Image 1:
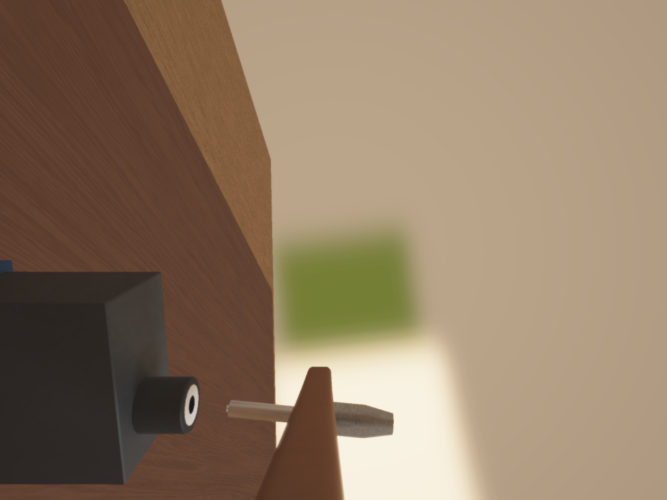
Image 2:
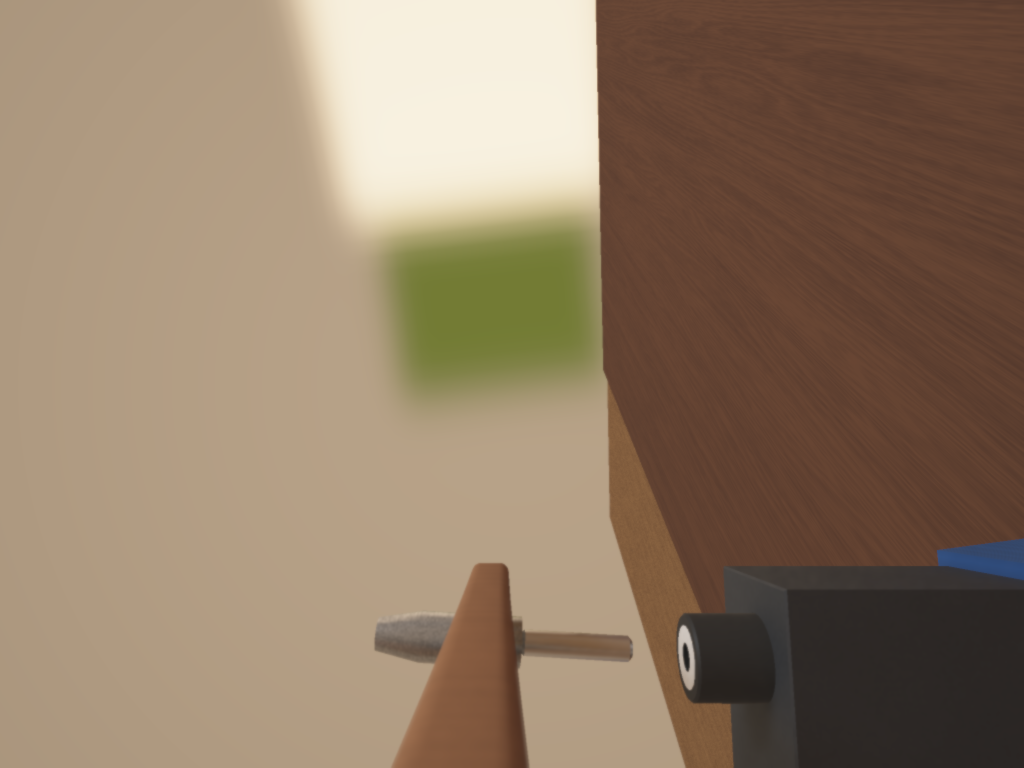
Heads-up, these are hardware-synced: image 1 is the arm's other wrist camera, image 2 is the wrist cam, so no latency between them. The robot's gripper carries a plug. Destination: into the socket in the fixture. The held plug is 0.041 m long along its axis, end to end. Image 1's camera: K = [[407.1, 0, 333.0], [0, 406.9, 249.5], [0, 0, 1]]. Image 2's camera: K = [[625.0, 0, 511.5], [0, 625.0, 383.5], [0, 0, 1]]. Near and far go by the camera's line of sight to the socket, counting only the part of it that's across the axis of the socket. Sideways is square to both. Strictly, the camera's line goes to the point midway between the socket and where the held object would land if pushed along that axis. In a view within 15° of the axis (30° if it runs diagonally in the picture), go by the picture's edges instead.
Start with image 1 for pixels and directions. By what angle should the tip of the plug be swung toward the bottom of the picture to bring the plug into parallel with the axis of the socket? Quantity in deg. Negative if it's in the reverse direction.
5

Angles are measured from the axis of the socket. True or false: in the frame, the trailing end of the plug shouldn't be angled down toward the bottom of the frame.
True

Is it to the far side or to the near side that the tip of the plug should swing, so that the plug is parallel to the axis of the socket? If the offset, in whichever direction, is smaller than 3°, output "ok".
ok

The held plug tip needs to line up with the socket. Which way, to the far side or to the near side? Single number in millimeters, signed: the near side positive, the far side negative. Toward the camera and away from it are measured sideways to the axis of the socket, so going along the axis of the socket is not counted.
0.8

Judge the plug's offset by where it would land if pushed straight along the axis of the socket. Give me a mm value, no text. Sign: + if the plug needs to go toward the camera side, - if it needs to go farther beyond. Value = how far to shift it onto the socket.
0.8
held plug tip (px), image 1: (227, 408)
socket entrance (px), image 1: (191, 404)
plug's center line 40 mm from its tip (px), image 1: (388, 423)
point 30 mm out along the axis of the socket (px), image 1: (312, 404)
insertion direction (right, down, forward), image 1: [-1.00, 0.00, 0.00]
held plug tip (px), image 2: (631, 648)
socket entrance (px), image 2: (686, 657)
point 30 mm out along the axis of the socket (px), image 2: (500, 656)
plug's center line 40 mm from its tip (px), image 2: (382, 634)
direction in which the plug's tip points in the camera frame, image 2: [1.00, 0.08, 0.04]
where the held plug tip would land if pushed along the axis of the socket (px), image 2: (685, 649)
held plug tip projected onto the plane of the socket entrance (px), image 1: (192, 408)
